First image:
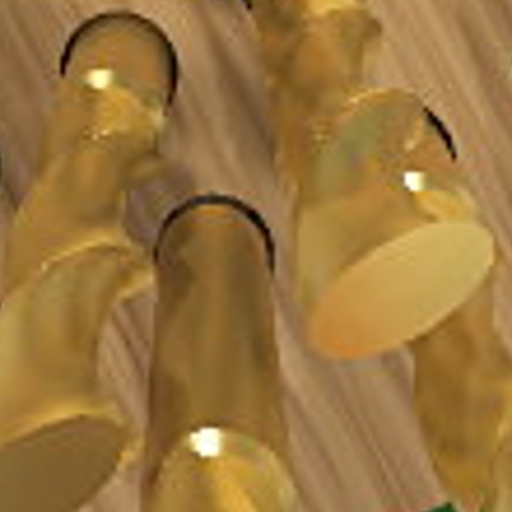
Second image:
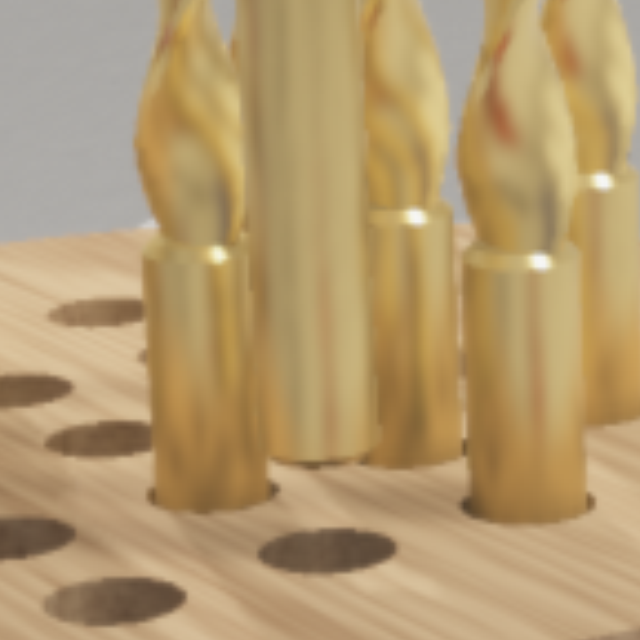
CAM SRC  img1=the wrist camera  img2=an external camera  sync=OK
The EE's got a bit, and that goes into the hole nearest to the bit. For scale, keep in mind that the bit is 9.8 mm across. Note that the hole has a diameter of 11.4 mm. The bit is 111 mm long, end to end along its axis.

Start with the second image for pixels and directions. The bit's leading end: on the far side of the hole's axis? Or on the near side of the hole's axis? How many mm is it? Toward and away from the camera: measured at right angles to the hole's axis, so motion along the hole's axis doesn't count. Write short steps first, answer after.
The second image: leading end at [319, 454], hole at [327, 551]
The first image: leading end at [212, 256], hole at [214, 255]
Let g be the gap along the axis, d the offset away from the second image's camera, and s the offset to the right in the second image
s ≈ -0.3 mm
In the second image it looks 7.7 mm out along the axis: 0.95 g + 0.32 d = 7.7
In the first image it looks 0.1 mm out along the axis: 0.31 g - 0.95 d + 0.05 s = 0.1
Solving: g = 7.3 mm, d = 2.3 mm
Answer: 2.3 mm to the far side
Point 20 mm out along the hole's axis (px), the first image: [216, 336]
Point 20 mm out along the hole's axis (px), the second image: [315, 311]
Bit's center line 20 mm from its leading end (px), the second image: [307, 212]
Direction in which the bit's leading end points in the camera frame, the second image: [0.05, 0.97, 0.24]
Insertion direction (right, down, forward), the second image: [0.04, 0.96, 0.26]
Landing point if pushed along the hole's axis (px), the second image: [323, 542]
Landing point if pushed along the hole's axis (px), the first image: [212, 230]
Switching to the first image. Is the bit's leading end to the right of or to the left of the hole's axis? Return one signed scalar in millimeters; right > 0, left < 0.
-0.2
